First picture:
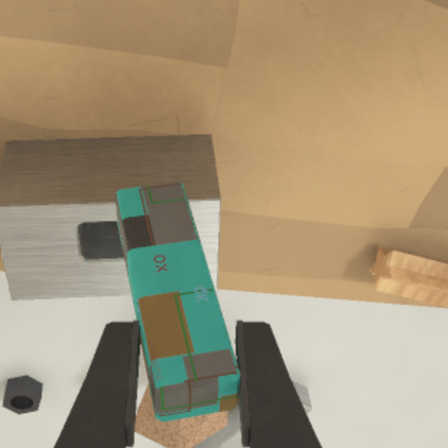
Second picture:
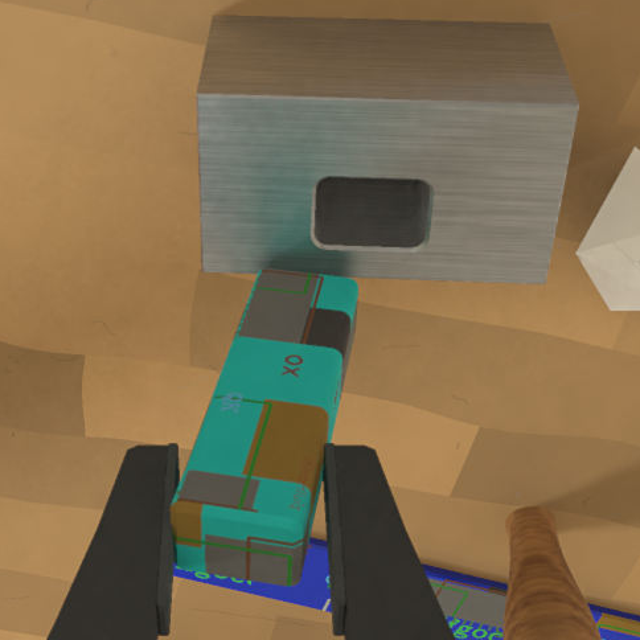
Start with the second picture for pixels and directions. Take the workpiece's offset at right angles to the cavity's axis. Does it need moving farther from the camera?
No.

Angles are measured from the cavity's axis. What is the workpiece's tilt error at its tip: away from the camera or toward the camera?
The tip is off by 4° away from the camera.

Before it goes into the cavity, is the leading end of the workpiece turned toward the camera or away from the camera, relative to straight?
away

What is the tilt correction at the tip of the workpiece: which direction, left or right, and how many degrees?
Left, 8°

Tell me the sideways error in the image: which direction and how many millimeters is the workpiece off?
Left, 10 mm

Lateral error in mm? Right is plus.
-10 mm

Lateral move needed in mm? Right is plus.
10 mm
